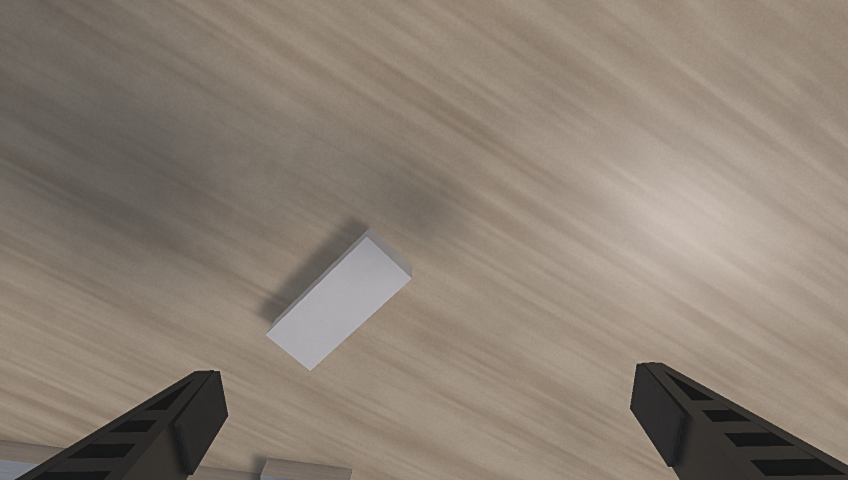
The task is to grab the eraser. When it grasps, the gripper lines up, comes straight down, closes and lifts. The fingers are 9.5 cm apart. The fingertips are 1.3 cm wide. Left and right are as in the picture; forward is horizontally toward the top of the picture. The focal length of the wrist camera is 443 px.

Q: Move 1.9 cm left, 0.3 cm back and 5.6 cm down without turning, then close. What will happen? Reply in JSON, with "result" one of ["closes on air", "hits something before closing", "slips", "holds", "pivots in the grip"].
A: {"result": "holds"}

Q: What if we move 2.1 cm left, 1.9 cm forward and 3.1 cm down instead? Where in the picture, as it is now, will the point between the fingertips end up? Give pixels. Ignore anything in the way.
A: (352, 263)

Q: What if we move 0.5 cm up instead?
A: (428, 402)
